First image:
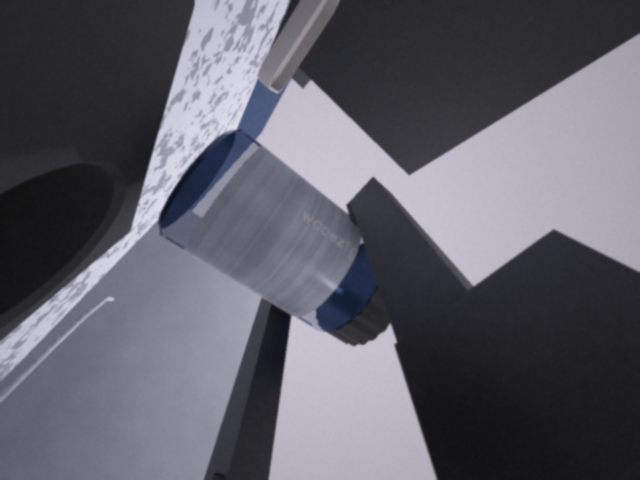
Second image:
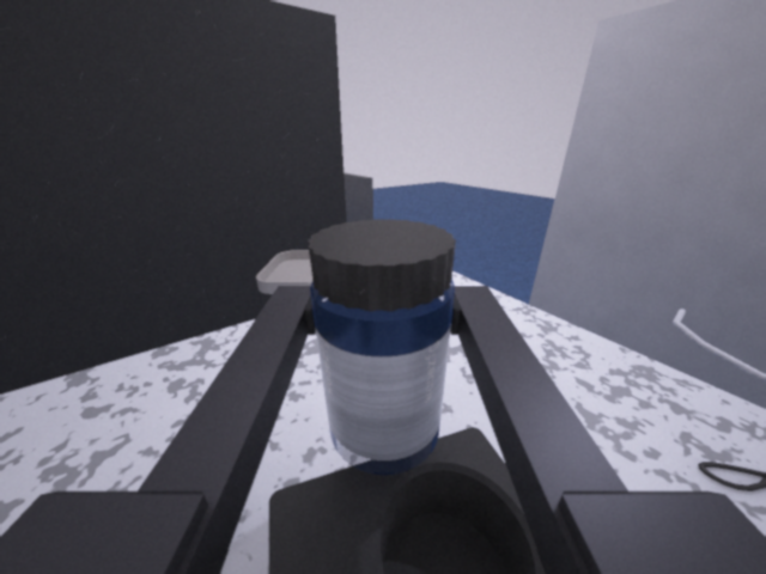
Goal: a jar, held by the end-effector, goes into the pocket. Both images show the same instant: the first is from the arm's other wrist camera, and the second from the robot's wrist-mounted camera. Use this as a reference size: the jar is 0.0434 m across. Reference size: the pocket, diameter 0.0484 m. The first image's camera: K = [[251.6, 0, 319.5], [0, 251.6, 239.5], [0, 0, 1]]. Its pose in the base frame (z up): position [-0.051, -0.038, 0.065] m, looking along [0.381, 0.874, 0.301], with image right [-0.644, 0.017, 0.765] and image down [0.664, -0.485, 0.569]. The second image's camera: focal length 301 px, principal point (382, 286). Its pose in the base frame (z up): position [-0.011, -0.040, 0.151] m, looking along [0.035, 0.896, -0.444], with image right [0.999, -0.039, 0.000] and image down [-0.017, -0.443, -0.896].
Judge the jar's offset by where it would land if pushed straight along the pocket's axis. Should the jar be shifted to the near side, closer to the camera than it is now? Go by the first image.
Yes

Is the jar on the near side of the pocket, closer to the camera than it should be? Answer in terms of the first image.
No

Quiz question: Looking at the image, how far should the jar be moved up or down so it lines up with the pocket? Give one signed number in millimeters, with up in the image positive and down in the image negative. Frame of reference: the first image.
-38.4 mm

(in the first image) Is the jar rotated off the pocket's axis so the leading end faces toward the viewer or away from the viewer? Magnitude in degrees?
1° away

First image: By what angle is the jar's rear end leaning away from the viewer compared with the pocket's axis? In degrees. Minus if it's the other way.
-1
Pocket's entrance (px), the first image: (37, 255)
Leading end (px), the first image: (199, 180)
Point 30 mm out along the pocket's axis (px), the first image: (163, 318)
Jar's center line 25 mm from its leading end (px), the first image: (263, 224)
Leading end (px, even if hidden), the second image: (384, 423)
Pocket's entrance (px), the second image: (455, 540)
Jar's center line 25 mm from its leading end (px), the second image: (383, 376)
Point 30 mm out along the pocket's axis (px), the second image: (467, 484)
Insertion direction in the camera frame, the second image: [0.00, 0.90, 0.44]
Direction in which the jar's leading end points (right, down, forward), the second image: [0.01, 0.89, 0.45]
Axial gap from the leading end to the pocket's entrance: 13.3 mm
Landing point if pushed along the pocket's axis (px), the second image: (384, 445)
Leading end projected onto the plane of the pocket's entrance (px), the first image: (161, 152)
